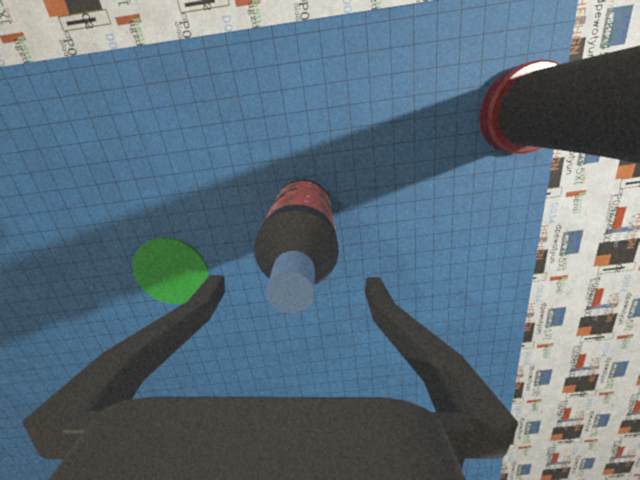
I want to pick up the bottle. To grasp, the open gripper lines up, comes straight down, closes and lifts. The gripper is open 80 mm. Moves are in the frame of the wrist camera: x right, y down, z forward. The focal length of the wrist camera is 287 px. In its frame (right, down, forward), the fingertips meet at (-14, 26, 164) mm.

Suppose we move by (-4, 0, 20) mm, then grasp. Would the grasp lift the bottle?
Yes

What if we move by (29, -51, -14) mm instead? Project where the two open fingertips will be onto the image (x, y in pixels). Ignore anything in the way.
(272, 190) and (425, 193)

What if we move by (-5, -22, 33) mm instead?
(233, 244) and (350, 246)

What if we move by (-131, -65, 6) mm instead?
(5, 172) and (143, 175)

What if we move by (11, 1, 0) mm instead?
(243, 285) and (384, 287)

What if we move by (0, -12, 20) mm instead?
(235, 260) and (360, 261)

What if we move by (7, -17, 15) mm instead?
(243, 253) and (372, 255)

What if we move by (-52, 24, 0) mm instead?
(133, 326) and (275, 327)

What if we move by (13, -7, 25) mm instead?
(257, 268) and (379, 270)
